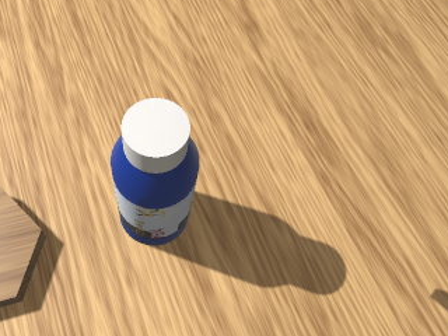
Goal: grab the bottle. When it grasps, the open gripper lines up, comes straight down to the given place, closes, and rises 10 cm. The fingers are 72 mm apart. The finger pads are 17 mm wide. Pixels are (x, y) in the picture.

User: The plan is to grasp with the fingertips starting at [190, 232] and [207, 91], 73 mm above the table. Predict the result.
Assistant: It slips out as the fingers close.
